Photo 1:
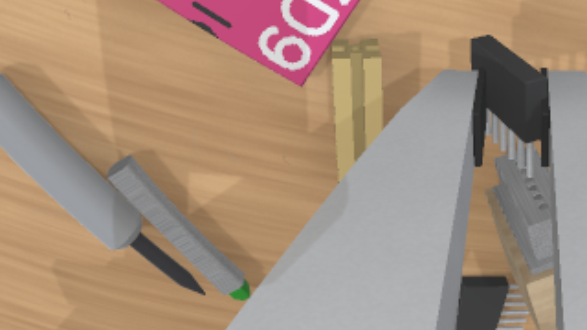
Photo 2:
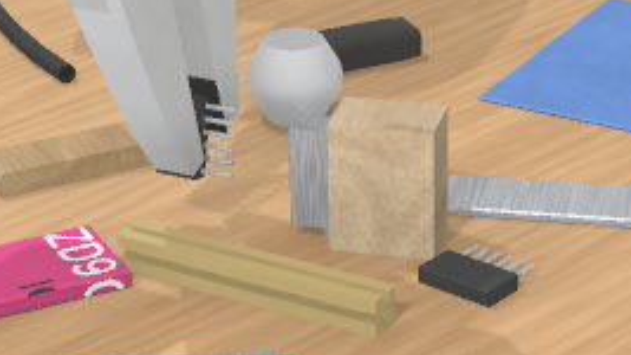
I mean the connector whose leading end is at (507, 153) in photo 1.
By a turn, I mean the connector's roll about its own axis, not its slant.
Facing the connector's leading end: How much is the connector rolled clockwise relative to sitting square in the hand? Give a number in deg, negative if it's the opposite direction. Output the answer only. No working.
29.7

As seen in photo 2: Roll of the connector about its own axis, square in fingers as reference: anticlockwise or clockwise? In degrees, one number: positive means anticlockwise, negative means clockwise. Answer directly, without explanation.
-29.7

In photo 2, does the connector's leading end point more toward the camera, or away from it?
Toward
